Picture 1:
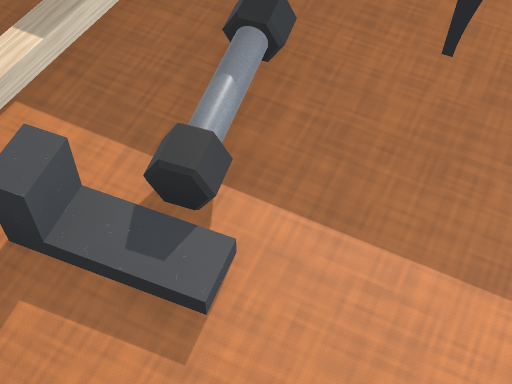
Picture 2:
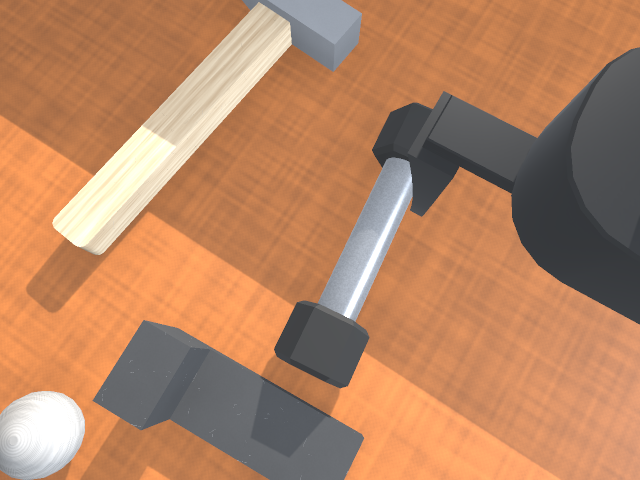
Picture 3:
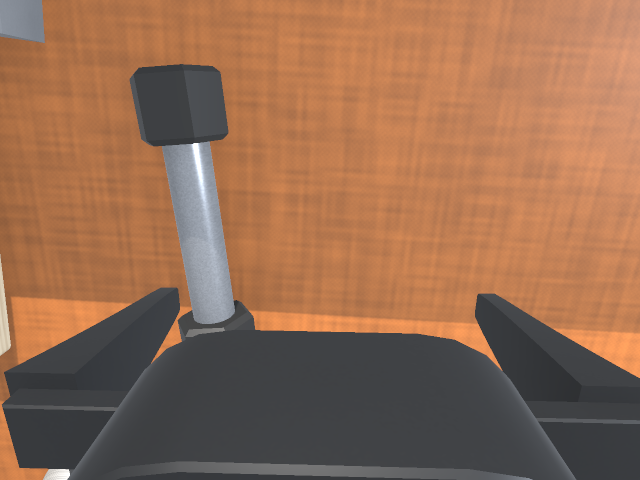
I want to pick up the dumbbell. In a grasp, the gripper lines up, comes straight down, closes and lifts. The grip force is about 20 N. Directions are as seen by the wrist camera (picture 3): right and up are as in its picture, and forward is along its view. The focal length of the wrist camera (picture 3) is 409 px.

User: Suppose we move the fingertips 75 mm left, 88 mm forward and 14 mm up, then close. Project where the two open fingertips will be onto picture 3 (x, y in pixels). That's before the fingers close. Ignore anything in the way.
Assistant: [102, 252] and [288, 256]

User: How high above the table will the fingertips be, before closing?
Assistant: 16 mm

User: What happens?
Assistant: It's held firmly, and lifts cleanly.

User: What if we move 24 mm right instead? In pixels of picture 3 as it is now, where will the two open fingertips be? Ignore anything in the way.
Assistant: [246, 298] and [543, 304]

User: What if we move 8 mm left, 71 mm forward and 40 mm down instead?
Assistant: [210, 353] and [410, 357]

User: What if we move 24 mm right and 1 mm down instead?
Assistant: [244, 300] and [542, 306]

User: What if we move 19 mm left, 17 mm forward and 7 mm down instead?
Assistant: [147, 309] and [413, 314]
